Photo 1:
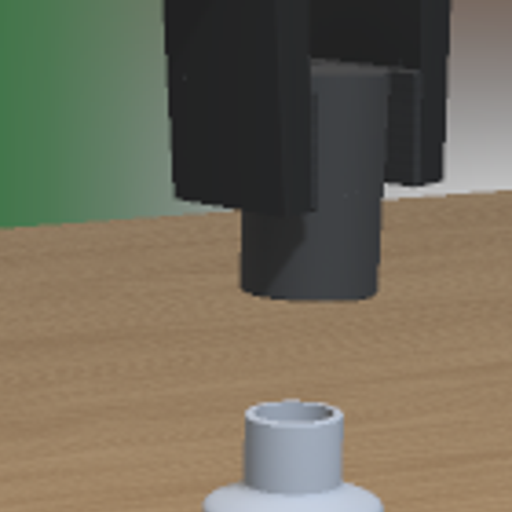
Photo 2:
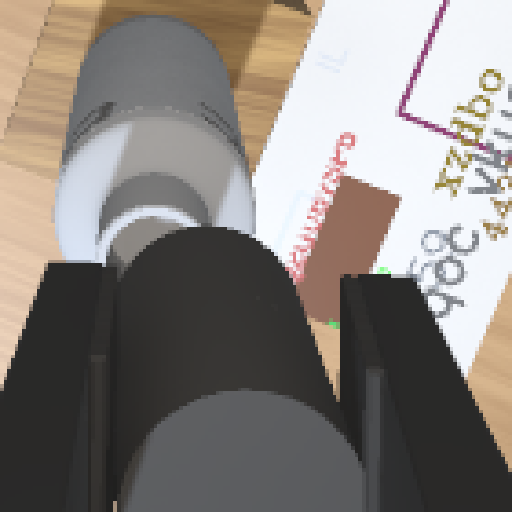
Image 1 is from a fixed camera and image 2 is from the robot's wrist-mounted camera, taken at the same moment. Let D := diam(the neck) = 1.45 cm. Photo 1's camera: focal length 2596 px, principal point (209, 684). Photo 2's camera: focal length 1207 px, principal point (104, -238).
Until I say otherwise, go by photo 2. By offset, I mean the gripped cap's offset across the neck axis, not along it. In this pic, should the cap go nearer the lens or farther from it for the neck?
Farther
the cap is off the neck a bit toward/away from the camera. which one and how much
toward, 1.8 mm
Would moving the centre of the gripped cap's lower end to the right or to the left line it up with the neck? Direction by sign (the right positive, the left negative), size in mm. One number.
-5.3
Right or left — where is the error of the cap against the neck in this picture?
Right
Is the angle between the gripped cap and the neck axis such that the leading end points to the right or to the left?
Left
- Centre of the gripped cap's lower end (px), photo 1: (308, 291)
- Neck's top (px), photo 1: (293, 412)
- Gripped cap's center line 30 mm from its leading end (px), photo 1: (317, 81)
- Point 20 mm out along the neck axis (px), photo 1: (295, 276)
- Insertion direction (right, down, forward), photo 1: [0.00, 0.94, 0.34]
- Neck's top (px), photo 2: (155, 264)
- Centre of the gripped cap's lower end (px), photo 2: (205, 318)
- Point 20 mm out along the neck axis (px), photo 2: (156, 352)
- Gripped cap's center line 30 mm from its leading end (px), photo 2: (241, 501)
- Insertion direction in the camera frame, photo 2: [0.04, -0.04, 1.00]
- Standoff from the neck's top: 16.8 mm
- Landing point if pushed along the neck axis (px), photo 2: (198, 248)
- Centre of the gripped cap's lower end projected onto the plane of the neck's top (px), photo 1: (306, 403)
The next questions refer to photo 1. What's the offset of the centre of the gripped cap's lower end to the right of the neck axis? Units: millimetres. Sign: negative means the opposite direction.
+1.9
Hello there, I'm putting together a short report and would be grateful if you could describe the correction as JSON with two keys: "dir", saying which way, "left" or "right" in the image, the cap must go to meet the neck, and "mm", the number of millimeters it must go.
{"dir": "left", "mm": 1.9}
